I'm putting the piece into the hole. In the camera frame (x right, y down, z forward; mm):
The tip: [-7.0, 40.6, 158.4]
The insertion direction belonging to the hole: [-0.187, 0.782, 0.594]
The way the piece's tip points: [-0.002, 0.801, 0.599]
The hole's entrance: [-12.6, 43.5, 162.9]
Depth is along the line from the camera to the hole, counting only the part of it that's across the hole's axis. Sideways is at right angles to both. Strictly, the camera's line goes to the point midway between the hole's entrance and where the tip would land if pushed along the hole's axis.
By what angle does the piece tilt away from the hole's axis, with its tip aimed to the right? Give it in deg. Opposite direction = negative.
+11
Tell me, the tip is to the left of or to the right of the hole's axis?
Right
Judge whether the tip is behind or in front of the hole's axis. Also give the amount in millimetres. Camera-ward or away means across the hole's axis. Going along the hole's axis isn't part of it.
In front, 1.1 mm
